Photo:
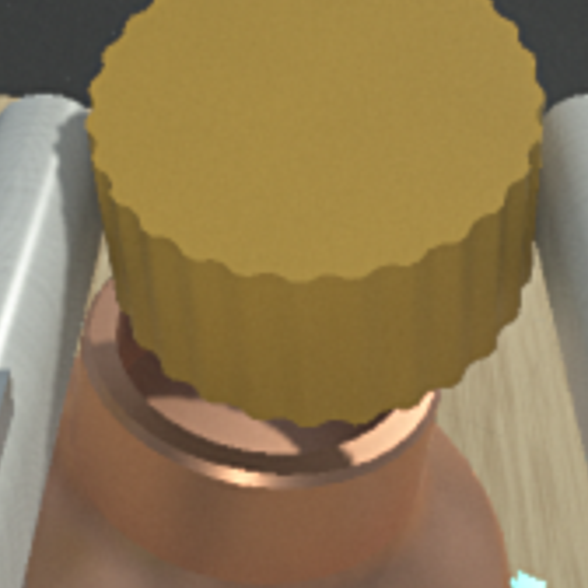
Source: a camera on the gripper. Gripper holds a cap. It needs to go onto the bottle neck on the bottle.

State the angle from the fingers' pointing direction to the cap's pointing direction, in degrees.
75 degrees

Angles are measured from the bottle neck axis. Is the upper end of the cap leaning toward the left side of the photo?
Yes

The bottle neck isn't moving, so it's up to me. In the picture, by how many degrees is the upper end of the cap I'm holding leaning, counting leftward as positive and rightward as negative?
9°

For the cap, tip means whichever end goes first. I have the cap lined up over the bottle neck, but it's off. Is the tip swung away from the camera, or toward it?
Away from the camera.

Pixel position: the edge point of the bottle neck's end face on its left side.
(95,306)

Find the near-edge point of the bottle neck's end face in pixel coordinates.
(239,470)

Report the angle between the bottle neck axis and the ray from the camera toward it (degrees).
51 degrees

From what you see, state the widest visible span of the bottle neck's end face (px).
348 px

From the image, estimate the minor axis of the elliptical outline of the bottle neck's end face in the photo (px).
237 px

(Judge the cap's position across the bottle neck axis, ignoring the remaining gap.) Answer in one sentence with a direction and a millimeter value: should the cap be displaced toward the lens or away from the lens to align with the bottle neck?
It should be displaced 1.6 mm away from the lens.

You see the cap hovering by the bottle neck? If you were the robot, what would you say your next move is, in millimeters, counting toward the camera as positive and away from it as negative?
-1.6 mm

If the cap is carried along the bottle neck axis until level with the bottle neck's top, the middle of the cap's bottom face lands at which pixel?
(299,355)

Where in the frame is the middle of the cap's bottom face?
(321,231)

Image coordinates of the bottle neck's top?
(264,339)

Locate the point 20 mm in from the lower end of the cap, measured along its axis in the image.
(315,112)

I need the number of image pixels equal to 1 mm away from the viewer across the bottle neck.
5.4

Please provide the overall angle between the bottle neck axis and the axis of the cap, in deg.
19 degrees
